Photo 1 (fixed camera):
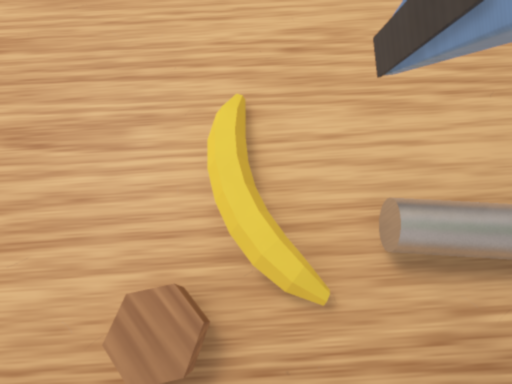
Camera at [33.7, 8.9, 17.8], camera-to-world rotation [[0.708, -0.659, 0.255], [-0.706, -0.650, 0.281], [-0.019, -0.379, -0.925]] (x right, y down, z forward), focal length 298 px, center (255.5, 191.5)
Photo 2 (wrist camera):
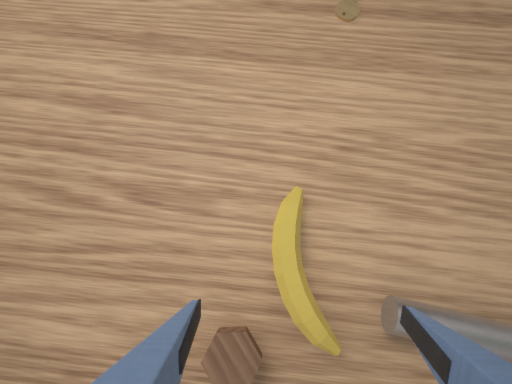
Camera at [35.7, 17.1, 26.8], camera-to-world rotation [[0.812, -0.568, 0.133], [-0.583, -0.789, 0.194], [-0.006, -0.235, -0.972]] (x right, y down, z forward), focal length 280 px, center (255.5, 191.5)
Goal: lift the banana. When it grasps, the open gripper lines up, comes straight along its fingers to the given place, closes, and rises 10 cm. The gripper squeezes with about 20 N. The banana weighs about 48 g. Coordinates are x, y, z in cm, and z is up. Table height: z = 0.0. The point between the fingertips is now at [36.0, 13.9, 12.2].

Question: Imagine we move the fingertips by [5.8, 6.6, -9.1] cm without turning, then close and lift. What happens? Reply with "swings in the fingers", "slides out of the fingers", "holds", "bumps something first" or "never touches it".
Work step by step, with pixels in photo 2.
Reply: Open fingertips: [235, 184] and [346, 187]
Their height above the table: 3.1 cm
Way in: clear.
Between the pads: nothing. They close 2.2 cm to the side of it.
Answer: never touches it
